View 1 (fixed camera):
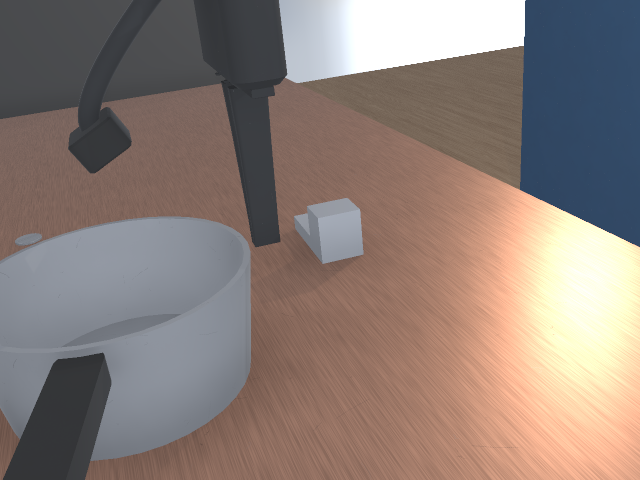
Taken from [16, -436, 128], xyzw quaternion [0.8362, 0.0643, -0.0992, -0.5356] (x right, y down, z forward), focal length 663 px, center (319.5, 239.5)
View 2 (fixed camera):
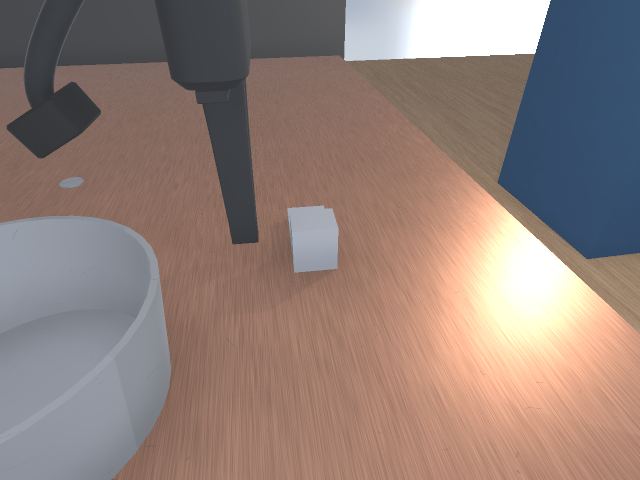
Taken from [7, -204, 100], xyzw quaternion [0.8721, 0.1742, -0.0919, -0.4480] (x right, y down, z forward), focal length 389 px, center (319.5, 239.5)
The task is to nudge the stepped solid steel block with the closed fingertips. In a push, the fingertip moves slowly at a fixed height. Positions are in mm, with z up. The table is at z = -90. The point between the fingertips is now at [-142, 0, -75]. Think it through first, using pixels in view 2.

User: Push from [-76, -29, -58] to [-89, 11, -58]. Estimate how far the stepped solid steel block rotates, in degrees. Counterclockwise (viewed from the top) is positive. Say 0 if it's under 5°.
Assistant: Center of mass: [311, 235]
Path: [307, 264] to [313, 228]
Looking along the push, its line passes 3 mm right of the center of mass.
That leaves almost no lever to turn it.
Answer: 0
